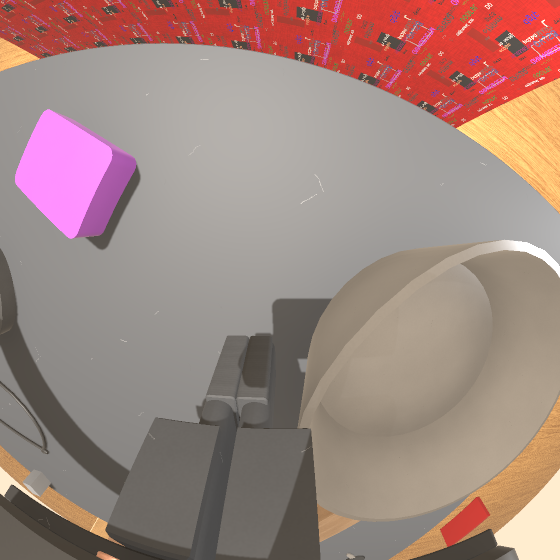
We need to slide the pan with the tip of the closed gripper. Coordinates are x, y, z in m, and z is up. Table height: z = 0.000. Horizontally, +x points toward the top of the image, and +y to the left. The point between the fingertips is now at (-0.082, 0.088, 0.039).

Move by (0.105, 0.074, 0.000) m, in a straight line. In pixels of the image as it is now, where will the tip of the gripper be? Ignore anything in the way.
(96, 133)

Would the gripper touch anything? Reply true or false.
false
